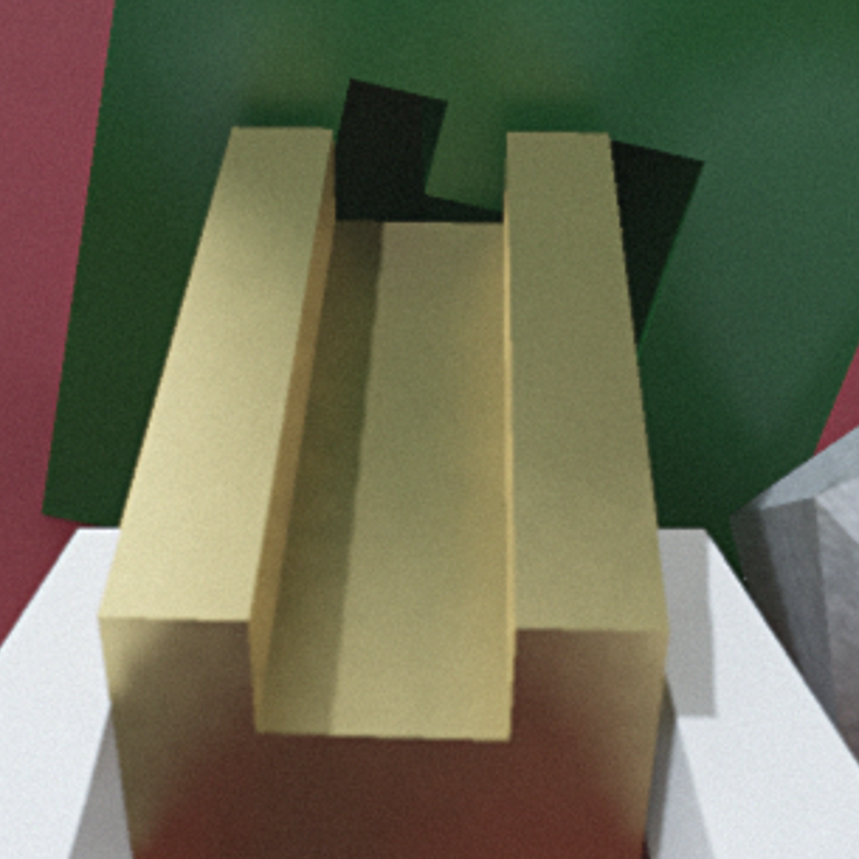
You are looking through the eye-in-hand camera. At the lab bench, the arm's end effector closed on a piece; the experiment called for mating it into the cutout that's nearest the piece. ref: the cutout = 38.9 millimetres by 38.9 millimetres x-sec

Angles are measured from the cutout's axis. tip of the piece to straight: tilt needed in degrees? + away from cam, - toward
+6°
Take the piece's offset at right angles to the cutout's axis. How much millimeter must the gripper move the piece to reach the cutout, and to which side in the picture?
7.2 mm to the right
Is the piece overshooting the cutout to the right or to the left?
left
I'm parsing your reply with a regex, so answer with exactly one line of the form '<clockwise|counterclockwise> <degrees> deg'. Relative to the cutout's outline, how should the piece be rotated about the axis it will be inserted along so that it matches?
clockwise 13 deg
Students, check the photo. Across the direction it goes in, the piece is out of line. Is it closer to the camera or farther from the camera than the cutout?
Closer
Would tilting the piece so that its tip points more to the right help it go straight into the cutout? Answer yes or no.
no
